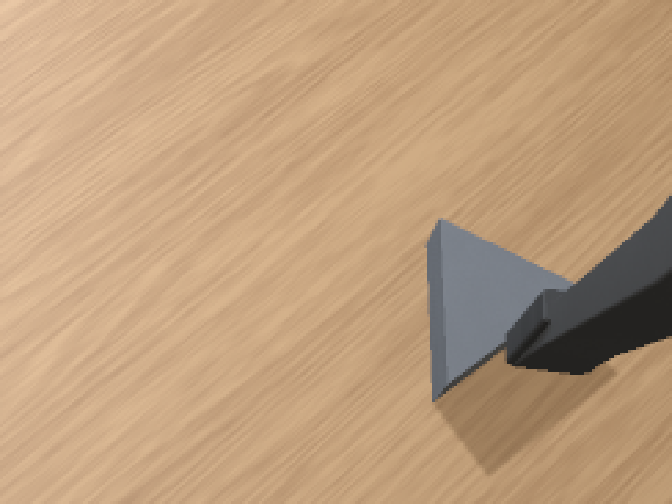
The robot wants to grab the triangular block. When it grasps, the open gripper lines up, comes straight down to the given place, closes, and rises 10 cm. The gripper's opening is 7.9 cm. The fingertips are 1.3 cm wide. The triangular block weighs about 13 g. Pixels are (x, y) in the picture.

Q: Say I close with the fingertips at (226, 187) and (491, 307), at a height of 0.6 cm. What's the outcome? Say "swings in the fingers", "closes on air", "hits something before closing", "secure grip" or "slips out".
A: hits something before closing
